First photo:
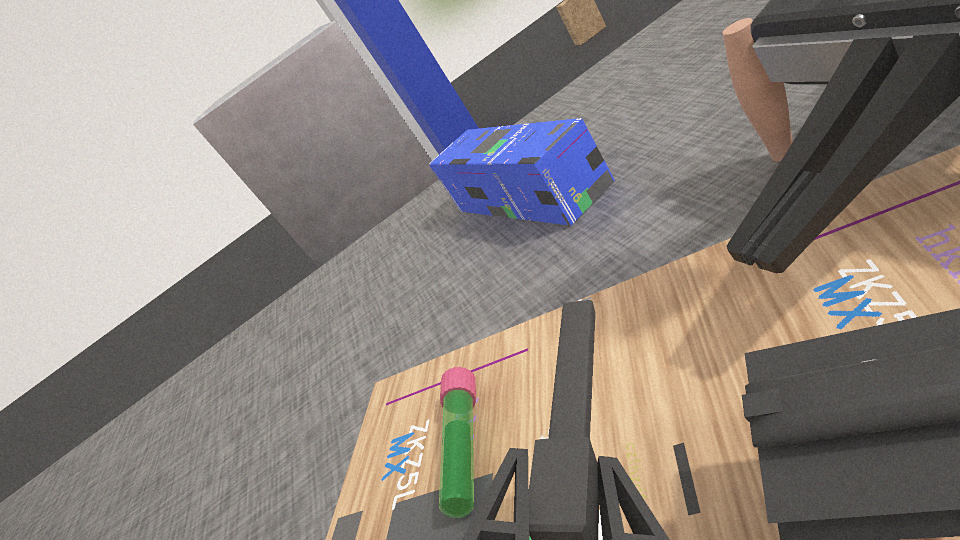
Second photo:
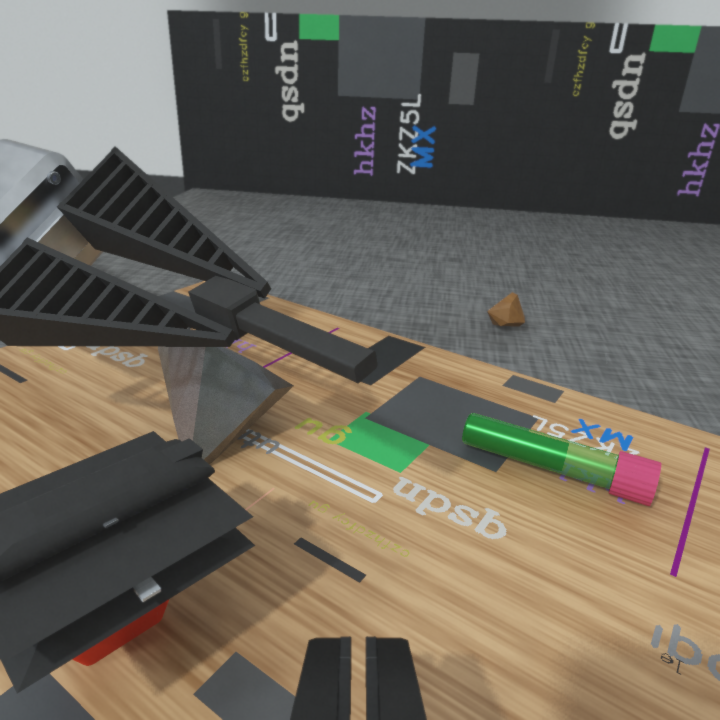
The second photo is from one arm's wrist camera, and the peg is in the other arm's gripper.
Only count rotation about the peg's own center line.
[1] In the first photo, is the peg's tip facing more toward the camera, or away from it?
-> away
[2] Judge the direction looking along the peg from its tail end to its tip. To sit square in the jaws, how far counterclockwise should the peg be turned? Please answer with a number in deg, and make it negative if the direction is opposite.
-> -20
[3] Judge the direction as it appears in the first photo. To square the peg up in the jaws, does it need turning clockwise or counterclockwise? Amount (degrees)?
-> 20 deg clockwise
